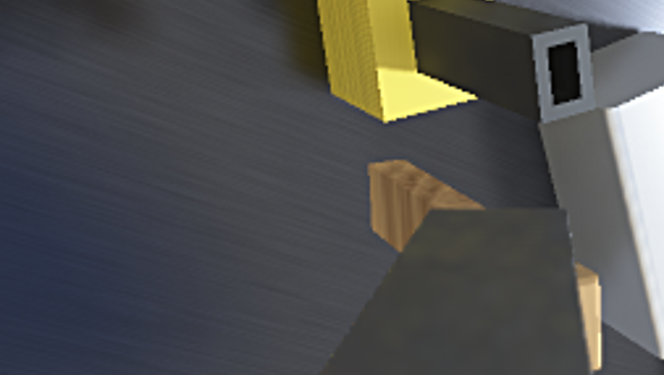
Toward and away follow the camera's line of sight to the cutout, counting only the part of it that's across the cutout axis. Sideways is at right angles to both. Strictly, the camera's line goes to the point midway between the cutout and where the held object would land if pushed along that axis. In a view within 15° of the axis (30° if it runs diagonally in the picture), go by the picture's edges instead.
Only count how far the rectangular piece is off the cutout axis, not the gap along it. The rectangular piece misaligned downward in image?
Yes

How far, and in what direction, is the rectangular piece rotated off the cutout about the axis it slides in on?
7 degrees clockwise

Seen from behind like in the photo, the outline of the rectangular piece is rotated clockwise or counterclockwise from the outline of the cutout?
clockwise

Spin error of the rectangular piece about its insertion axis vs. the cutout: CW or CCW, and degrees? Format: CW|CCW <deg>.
CW 7

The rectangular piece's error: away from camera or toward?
Toward the camera.

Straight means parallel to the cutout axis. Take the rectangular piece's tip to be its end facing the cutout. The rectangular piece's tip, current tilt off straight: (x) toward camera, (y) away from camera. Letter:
y

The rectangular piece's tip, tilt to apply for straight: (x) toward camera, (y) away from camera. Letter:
x

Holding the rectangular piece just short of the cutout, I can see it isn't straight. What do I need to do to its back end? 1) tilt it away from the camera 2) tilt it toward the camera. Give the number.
1
